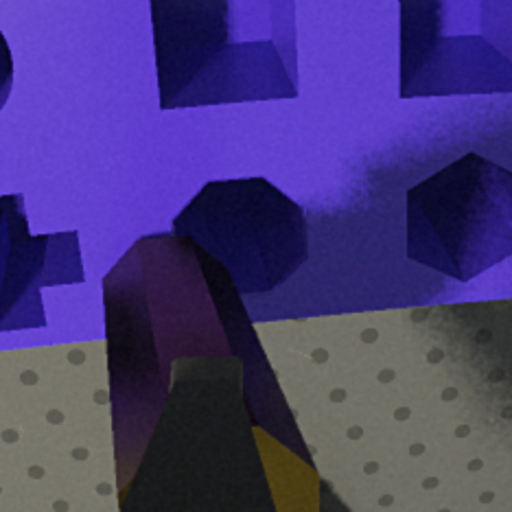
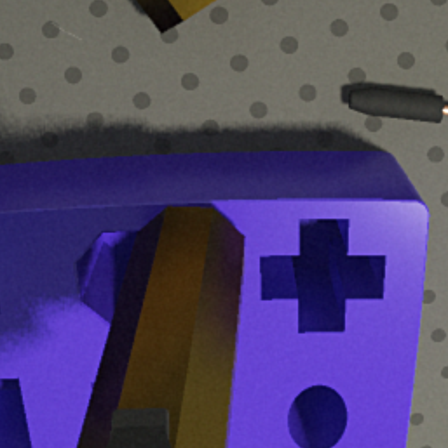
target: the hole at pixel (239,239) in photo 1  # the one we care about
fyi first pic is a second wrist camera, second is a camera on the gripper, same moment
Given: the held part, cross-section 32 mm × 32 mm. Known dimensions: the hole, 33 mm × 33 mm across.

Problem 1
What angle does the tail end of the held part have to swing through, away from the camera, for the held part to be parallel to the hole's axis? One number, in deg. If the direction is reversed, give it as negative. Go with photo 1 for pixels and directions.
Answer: 10

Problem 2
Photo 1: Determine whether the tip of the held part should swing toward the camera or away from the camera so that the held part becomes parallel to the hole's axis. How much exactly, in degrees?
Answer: toward, 10°

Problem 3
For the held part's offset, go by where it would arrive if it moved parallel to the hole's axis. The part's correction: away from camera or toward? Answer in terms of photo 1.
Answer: Toward the camera.

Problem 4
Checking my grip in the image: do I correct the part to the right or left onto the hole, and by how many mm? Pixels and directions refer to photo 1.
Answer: Right, 20.6 mm

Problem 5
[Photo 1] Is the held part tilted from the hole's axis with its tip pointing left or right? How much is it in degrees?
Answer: left, 4°

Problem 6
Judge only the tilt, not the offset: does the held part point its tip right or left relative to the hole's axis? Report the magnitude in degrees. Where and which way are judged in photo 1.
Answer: left, 4°
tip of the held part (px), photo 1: x=166, y=297
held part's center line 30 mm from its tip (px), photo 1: x=176, y=340
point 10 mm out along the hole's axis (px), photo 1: x=243, y=257
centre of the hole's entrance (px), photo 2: x=129, y=281
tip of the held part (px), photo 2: x=191, y=252
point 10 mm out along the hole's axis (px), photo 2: x=126, y=295
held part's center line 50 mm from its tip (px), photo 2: x=171, y=360
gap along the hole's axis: 5.8 mm
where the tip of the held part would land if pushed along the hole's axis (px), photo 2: x=192, y=245
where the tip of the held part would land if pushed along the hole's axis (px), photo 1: x=165, y=286
